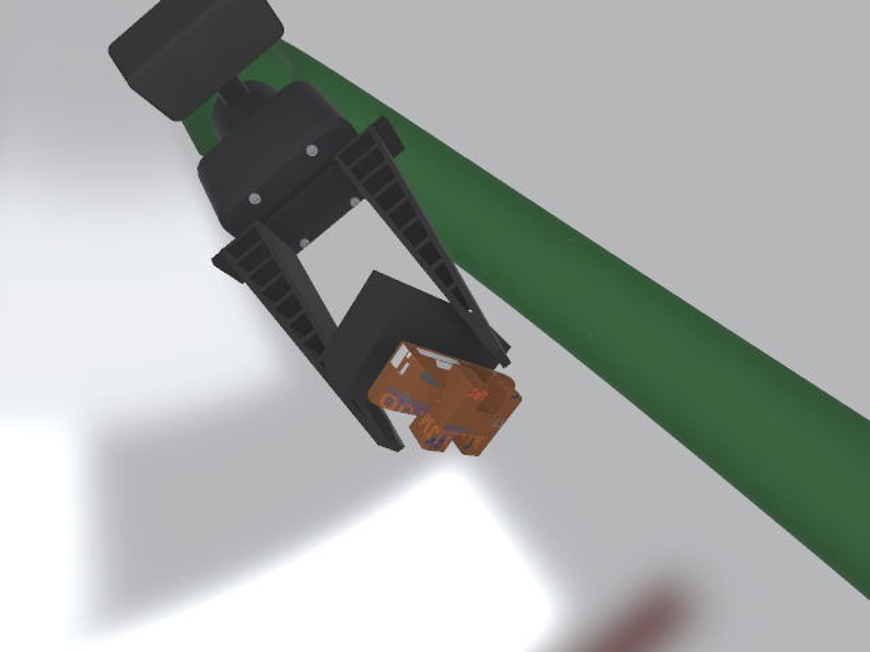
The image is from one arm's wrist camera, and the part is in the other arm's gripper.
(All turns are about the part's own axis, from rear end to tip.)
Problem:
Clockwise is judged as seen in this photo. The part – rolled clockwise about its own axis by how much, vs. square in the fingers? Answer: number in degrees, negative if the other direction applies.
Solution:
-20.2
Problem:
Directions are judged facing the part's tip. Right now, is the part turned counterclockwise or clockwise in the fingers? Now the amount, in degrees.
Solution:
counterclockwise, 20.2°
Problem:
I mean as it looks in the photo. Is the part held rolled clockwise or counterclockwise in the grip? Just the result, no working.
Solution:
counterclockwise
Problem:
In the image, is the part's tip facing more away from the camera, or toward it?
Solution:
toward
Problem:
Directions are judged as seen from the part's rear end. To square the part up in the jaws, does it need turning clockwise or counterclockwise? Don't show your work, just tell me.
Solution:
counterclockwise
